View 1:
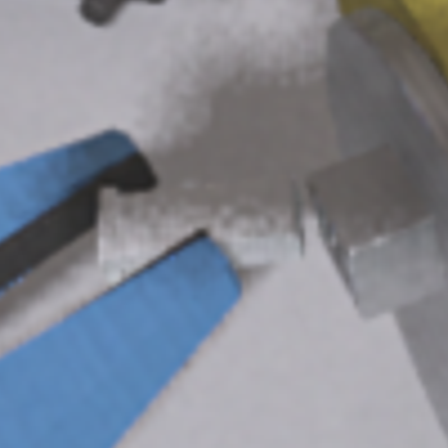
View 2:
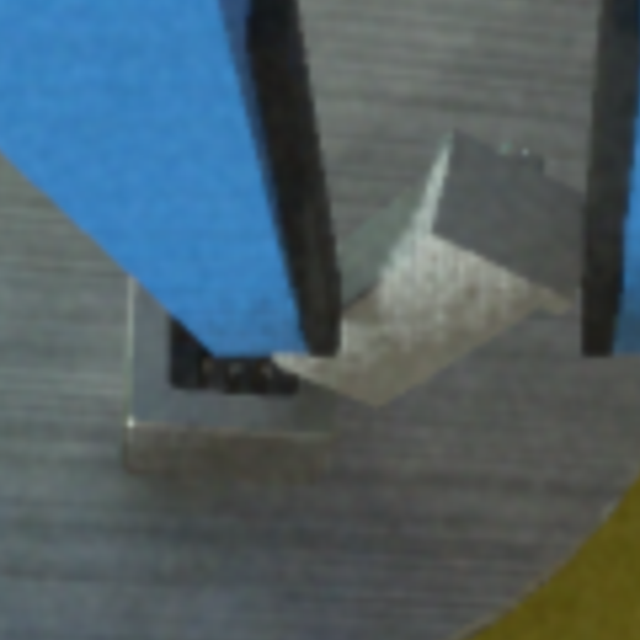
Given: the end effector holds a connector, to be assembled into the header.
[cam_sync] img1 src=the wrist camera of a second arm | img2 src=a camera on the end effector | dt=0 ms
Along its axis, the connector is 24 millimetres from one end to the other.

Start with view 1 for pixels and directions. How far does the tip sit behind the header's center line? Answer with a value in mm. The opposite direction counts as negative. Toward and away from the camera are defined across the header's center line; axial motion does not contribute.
4
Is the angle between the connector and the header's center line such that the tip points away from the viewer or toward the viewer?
Toward
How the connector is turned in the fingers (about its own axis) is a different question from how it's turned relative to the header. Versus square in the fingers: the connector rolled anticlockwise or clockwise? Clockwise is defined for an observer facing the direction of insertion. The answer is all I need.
Clockwise
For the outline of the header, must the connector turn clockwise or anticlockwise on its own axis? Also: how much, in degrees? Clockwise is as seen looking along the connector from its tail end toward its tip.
12.2° anticlockwise
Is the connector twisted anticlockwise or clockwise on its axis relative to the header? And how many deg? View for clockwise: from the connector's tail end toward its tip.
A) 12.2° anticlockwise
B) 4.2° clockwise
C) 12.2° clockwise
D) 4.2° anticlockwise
C
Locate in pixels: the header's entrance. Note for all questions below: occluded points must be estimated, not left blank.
[333, 248]
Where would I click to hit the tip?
[299, 216]
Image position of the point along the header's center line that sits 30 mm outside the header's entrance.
[92, 342]
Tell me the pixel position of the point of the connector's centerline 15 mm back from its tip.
[176, 231]
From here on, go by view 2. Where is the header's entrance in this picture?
[234, 345]
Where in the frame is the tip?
[335, 345]
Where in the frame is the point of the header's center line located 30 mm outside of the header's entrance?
[277, 140]
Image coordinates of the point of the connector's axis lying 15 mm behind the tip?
[443, 268]
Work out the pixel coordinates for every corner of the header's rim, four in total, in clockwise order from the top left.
[170, 291], [301, 302], [299, 398], [166, 389]
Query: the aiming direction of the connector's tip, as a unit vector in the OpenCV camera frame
[-0.51, 0.18, 0.84]
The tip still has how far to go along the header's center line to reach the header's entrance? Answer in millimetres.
2 mm
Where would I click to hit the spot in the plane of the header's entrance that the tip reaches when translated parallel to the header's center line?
[332, 355]
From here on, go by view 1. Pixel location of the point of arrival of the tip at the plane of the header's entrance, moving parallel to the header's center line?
[314, 210]
